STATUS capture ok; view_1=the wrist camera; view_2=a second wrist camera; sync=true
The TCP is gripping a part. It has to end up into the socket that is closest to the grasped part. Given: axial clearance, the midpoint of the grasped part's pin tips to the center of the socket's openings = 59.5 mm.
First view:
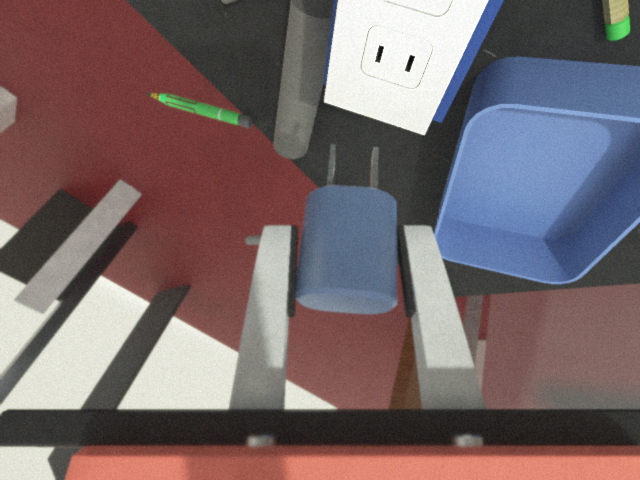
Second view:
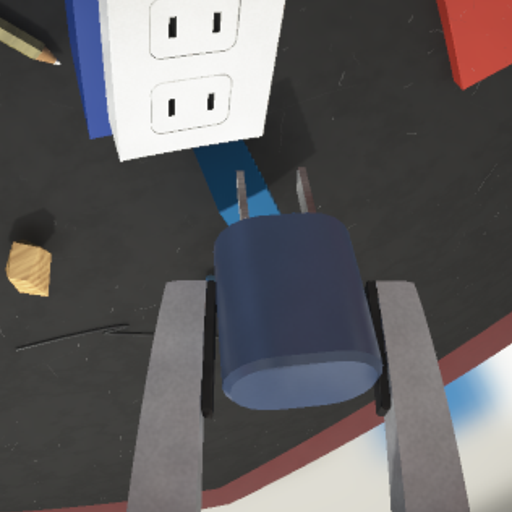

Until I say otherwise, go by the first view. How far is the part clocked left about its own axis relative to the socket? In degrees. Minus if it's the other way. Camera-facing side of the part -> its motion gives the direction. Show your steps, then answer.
Across its tip, its midline runs from (330, 150) to (377, 153)
Matched to the socket, that would run from (330, 148) to (376, 154)
So it's rolled about 6° left
Answer: 6
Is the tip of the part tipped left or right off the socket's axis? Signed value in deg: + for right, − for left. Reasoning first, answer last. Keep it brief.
Tip at (353, 151)
30 mm back along its center line: (348, 239)
If it were straight, that would be at (321, 227)
The difference has a component of 30.2 px right
At about 3.76 px/mm, that's 30.2 / 3.76 = 8.0 mm
Its back end leans asin(8.0 / 30) = 15° that way, so its tip points left
Answer: -15
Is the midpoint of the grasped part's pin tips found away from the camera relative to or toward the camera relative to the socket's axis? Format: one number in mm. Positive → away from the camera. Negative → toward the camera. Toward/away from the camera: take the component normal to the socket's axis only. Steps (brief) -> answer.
The first view: tip at (353, 151), socket at (394, 58)
The second view: tip at (270, 179), socket at (195, 24)
Let g be the gap along the axis, d the offset away from the first view's camera, and s the offset to the right in the first view
s ≈ -0.2 mm
In the first view it looks 27.2 mm out along the axis: 0.51 g + 0.86 d = 27.2
In the second view it looks 35.4 mm out along the axis: 0.55 g - 0.7 d - 0.46 s = 35.4
Solving: g = 59.5 mm, d = -3.7 mm
Answer: -3.7
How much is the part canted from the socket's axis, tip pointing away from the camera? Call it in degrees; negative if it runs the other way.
-3
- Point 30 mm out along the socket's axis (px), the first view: (375, 103)
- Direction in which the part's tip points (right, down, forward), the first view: [0.09, -0.89, 0.44]
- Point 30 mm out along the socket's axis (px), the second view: (228, 84)
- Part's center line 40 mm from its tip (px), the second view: (297, 343)
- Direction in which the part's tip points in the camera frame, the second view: [-0.09, -0.81, 0.58]
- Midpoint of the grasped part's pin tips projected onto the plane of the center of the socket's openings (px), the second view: (193, 35)
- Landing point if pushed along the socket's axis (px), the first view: (397, 51)
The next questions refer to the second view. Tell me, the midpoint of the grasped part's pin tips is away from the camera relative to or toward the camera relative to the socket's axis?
Away
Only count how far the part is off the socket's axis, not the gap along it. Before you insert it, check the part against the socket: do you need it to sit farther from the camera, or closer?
Closer
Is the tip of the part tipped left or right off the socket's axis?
Right
